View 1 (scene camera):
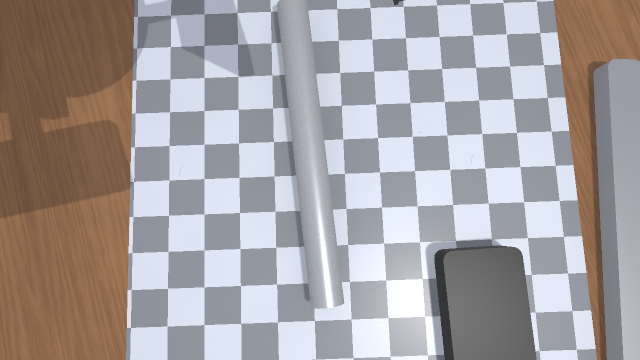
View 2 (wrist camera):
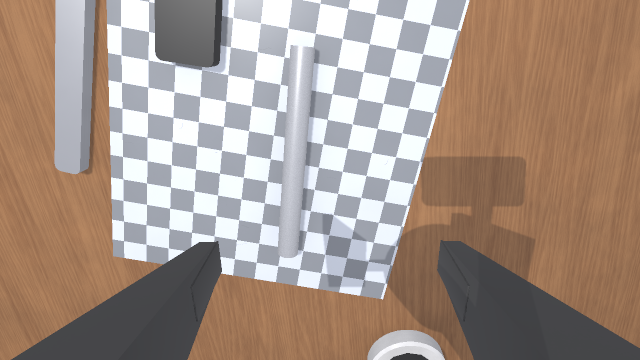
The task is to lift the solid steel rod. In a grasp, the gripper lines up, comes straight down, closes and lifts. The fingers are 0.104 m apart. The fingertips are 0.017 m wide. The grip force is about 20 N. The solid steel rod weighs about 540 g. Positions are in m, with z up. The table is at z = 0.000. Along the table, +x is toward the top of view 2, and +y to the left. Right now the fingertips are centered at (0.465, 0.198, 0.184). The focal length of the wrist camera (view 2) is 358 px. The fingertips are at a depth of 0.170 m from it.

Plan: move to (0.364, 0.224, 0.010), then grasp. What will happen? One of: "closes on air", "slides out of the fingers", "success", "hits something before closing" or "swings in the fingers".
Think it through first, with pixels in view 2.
Open fingertips: (251, 249) and (352, 249)
Their height above the table: 0.010 m
Way in: clear.
The fingers overlap it by 0.011 m from their tips.
Width at the pads: 0.020 m
Once gripped, the pads press on it head-on.
Weight: about 540 g
Center of mass: (294, 160), 0.096 m horizontally from the middle of where it's gripped
That's more twist than the pads can resist.
Answer: swings in the fingers

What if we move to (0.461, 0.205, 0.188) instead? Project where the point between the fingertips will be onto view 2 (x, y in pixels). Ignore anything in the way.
(314, 268)

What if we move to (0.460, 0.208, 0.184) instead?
(308, 264)

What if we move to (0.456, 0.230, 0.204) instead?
(255, 298)
